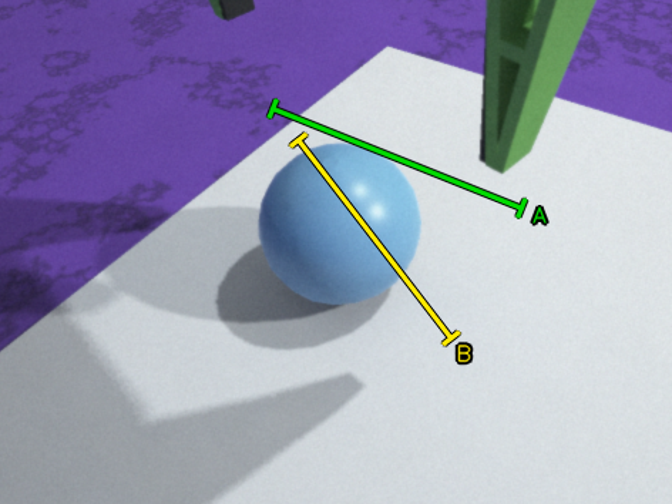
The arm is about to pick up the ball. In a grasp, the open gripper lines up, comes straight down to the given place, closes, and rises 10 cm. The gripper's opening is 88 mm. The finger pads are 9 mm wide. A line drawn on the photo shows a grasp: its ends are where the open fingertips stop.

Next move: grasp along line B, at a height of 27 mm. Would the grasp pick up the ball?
Yes
